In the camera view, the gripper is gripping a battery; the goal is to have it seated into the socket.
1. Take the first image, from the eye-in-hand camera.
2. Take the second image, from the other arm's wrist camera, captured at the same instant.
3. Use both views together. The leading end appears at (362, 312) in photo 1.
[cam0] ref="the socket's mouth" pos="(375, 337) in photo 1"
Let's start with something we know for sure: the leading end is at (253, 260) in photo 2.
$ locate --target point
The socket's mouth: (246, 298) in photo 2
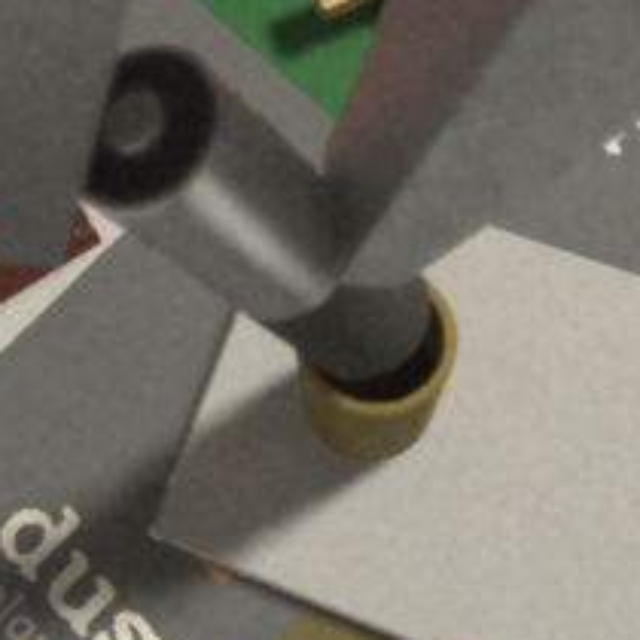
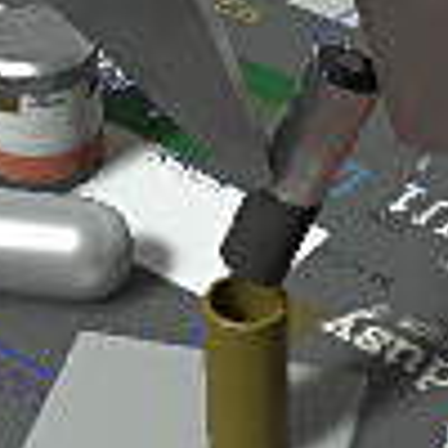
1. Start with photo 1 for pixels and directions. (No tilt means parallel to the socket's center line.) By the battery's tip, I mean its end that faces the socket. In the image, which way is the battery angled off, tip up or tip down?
Tip down
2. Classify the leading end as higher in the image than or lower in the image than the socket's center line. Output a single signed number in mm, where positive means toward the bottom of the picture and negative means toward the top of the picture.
-1
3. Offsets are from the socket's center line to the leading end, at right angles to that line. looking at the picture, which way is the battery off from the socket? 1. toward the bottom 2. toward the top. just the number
2
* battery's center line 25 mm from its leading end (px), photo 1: (267, 233)
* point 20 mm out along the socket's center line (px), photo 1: (380, 296)
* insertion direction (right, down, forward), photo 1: [0.21, 0.25, 0.95]
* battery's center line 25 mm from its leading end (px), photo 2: (299, 168)
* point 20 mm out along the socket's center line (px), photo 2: (244, 219)
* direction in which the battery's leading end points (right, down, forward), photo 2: [-0.38, 0.73, 0.56]
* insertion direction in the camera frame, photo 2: [-0.02, 0.82, 0.58]
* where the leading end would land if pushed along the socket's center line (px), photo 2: (253, 299)
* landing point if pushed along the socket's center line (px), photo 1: (361, 331)
